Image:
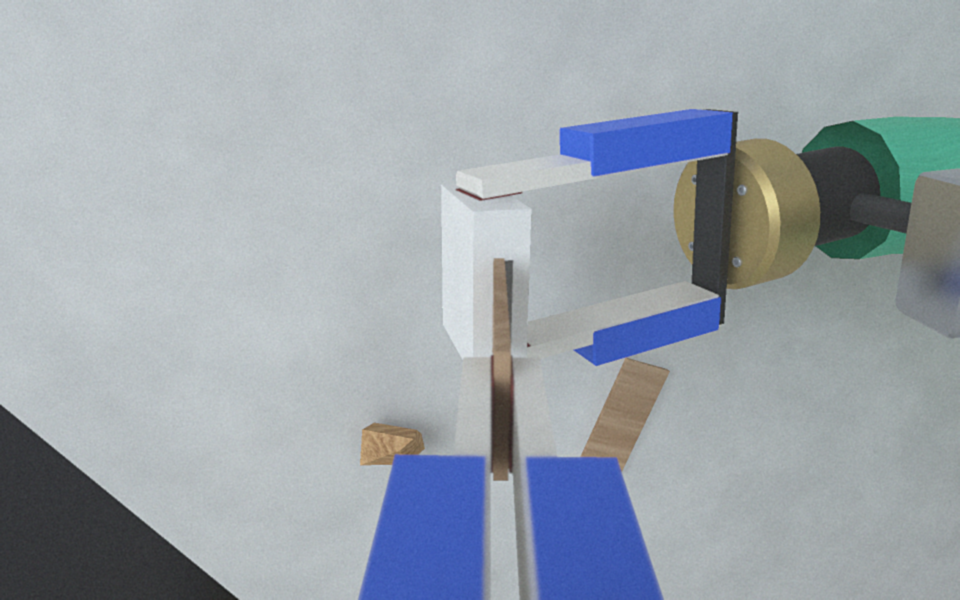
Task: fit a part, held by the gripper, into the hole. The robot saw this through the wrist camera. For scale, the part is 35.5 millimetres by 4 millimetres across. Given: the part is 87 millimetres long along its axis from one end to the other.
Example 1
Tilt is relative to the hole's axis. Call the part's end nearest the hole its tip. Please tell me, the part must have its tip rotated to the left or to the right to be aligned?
To the left.

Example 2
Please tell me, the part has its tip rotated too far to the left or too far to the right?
Too far to the right.

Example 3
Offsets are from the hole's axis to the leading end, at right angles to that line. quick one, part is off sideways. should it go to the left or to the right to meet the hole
to the right

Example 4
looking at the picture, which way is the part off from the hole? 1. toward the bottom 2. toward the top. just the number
2
